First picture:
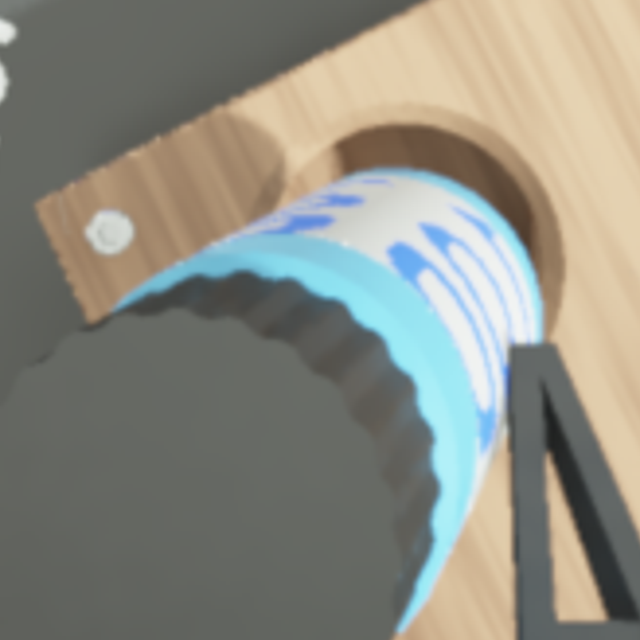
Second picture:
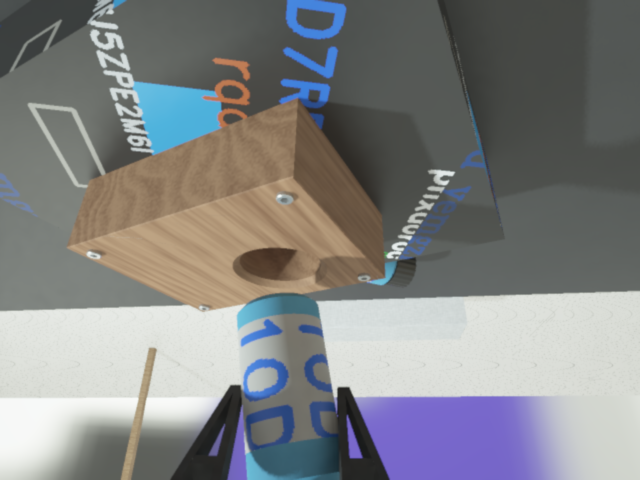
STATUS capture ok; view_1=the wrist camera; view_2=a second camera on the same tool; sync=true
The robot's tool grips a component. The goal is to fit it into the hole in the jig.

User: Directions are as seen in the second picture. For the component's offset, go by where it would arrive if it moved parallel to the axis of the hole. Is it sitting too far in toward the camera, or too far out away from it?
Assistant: Too far in toward the camera
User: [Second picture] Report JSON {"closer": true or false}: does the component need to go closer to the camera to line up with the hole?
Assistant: {"closer": false}
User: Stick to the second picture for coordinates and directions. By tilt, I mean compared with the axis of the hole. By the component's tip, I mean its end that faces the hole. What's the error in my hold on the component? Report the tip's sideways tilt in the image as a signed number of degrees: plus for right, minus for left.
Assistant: -10°
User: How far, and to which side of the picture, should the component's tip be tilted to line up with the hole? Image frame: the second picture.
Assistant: 10° to the right
